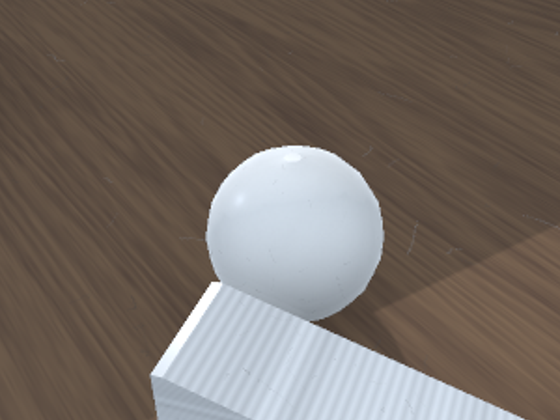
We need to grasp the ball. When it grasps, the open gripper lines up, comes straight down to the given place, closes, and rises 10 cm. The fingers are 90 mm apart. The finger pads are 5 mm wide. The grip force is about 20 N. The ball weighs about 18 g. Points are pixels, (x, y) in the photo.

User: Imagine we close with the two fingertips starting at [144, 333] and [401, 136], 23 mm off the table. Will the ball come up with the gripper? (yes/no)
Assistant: yes
